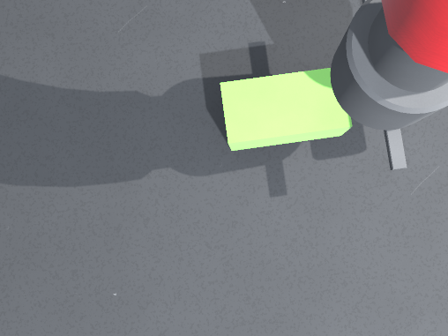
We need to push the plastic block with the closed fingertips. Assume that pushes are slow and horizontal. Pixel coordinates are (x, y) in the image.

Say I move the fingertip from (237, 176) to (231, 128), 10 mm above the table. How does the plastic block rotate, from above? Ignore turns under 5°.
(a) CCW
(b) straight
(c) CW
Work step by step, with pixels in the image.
In the image, it goes mostly up.
The center of mass is at (284, 110). Projected to the push's height, it's at (283, 114).
The push's line passes left of the center of mass.
Pushing up, left of the center of mass, turns it clockwise.
Answer: c
